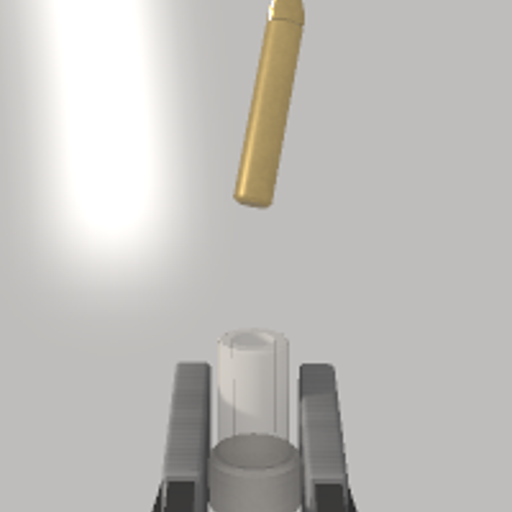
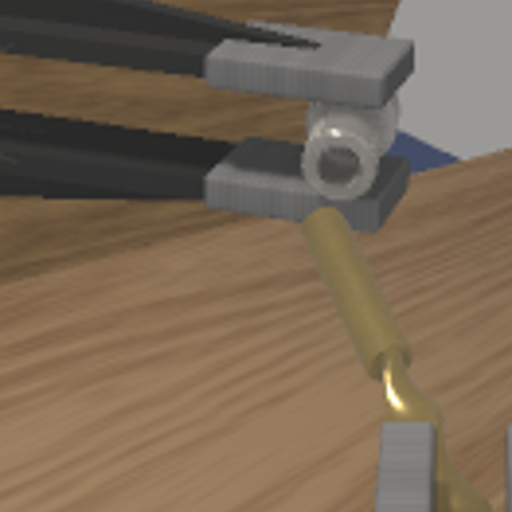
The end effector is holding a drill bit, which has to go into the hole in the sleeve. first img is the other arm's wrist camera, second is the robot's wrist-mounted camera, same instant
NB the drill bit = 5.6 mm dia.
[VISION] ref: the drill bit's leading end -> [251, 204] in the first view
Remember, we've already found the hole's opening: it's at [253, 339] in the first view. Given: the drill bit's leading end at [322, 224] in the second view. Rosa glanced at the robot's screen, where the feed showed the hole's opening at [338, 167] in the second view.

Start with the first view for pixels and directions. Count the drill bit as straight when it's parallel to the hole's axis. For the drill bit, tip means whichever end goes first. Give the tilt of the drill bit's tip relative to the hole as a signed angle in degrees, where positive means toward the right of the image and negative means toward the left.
-11°

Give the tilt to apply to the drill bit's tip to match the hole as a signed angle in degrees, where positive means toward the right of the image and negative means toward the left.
+11°

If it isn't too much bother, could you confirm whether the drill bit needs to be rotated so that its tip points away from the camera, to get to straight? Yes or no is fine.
Yes

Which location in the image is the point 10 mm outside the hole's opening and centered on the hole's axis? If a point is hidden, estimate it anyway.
[252, 269]

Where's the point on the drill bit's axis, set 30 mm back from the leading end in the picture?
[288, 5]

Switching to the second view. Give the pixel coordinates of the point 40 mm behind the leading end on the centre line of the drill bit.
[428, 443]

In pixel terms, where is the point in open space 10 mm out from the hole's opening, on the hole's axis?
[330, 195]

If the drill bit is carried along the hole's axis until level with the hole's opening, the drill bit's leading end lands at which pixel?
[338, 166]

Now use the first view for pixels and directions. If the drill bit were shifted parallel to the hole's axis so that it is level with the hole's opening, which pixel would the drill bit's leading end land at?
[253, 339]

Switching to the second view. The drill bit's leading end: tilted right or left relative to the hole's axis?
Left
